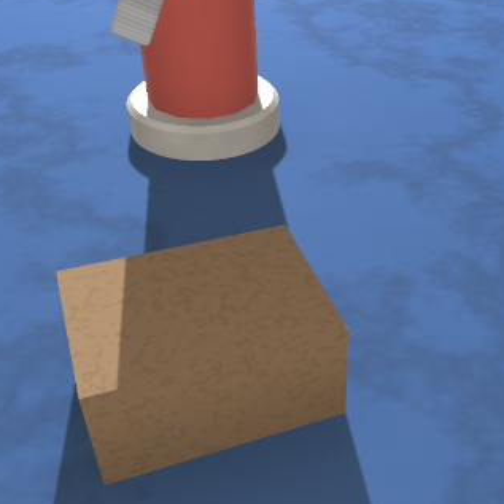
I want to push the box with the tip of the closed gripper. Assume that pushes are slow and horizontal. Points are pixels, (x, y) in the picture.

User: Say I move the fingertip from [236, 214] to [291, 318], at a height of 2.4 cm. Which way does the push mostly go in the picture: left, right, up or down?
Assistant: down

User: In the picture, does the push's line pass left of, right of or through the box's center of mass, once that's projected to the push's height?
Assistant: Right of it

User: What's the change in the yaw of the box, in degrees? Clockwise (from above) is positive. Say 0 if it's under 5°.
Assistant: 40
